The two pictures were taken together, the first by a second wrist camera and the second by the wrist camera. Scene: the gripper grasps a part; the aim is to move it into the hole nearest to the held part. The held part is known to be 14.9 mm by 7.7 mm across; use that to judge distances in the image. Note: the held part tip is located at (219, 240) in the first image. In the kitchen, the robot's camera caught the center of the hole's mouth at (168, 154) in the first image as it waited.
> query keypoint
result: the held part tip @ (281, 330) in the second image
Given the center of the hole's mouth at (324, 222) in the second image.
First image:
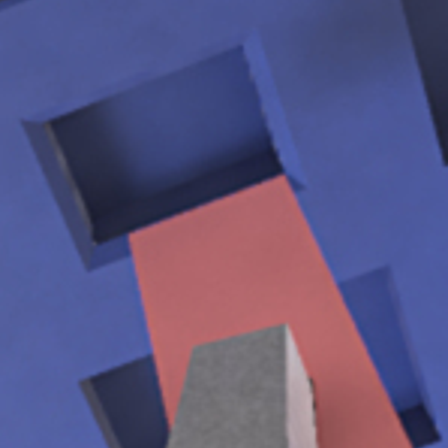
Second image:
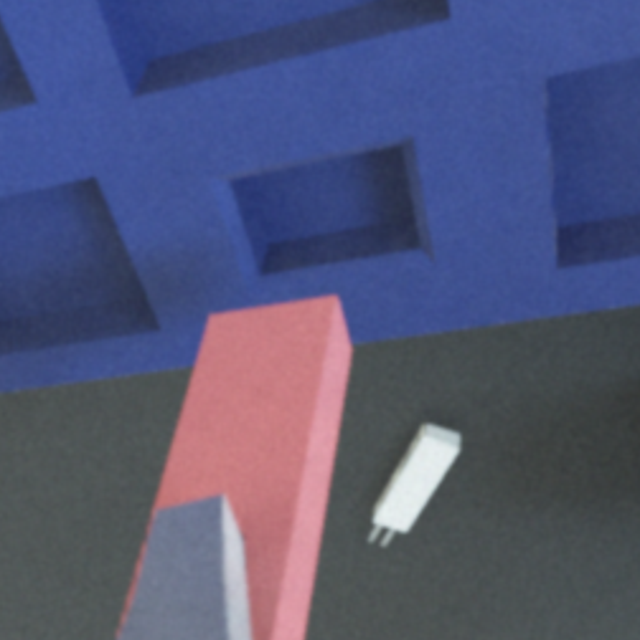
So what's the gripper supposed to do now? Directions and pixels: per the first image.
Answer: It's lined up and straight, so guide it straight in.
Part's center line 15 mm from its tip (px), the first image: (244, 315)
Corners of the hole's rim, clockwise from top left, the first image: (42, 128), (245, 49), (288, 179), (95, 253)
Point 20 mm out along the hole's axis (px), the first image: (192, 234)
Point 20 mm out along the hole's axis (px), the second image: (302, 323)
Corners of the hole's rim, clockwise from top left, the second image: (226, 187), (400, 151), (420, 256), (257, 283)
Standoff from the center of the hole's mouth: 21.6 mm
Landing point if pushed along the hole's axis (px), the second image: (306, 220)
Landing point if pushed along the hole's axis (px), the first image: (190, 153)
